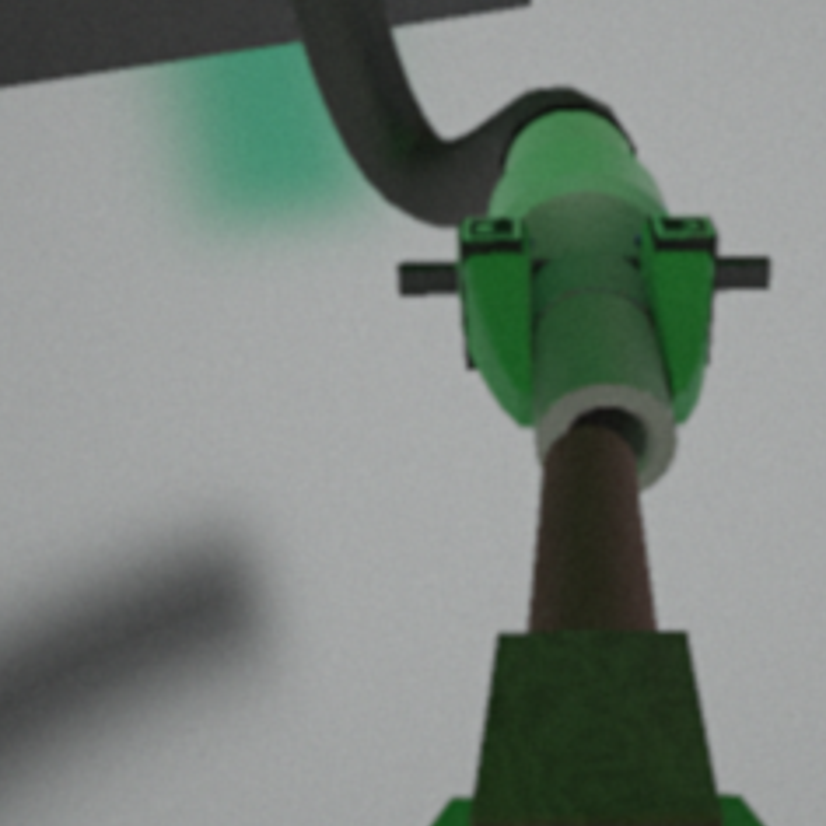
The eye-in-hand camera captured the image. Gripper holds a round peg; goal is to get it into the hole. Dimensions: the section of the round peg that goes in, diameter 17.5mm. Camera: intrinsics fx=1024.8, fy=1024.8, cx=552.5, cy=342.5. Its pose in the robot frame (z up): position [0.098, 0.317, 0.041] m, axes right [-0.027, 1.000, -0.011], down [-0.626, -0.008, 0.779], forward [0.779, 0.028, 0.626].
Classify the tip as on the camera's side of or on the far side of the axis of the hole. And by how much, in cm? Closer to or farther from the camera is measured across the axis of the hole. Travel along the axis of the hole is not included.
camera's side, 1.3 cm
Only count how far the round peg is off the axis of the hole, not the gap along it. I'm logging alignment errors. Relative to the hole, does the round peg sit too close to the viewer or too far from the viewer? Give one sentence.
It sits too close to the viewer.
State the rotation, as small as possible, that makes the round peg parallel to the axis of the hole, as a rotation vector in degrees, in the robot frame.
[1, 12, -3]
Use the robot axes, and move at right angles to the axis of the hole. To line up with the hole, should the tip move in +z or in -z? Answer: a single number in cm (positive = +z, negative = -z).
1.2
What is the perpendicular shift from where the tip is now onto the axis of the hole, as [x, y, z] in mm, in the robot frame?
[-2.4, 5.7, 12.2]
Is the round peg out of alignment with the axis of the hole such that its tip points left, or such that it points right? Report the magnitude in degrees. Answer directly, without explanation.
right, 2°
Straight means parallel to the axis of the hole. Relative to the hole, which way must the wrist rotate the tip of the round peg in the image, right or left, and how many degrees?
Left, 2 degrees
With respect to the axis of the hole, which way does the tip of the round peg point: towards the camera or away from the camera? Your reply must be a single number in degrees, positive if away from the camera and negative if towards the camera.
13
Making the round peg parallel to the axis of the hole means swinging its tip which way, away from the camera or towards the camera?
towards
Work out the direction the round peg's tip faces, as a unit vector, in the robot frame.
[0.92, 0.06, 0.40]
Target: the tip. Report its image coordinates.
(589, 470)
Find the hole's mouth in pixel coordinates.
(606, 445)
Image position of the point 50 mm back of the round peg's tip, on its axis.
(591, 608)
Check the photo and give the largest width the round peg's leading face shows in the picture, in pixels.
94 px
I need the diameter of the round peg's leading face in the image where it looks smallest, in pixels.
87 px
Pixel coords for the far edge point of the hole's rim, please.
(610, 479)
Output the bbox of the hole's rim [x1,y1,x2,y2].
[564, 409, 648, 479]
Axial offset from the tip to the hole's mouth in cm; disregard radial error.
2.7 cm
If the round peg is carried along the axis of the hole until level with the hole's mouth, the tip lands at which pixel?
(581, 395)
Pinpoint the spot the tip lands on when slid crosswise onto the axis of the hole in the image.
(617, 524)
